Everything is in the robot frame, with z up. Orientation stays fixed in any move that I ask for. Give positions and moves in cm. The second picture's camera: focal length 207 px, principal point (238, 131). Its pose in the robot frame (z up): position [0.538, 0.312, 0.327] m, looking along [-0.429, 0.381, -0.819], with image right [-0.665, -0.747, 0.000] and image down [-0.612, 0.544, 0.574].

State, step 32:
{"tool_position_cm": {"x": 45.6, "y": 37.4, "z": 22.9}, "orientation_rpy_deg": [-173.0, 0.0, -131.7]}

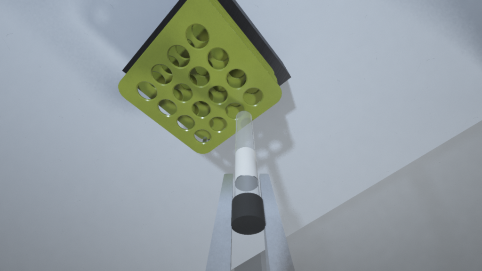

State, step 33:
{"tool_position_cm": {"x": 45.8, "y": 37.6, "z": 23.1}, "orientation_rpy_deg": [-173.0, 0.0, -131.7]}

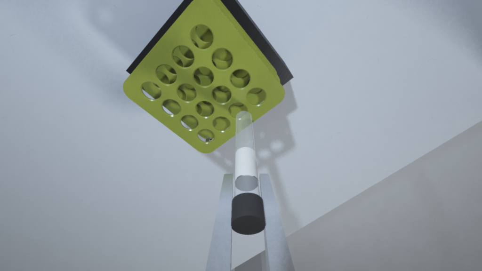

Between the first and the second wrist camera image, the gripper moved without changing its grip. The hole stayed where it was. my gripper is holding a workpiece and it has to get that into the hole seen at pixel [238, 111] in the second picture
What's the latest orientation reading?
[-173.0, 0.0, -131.7]
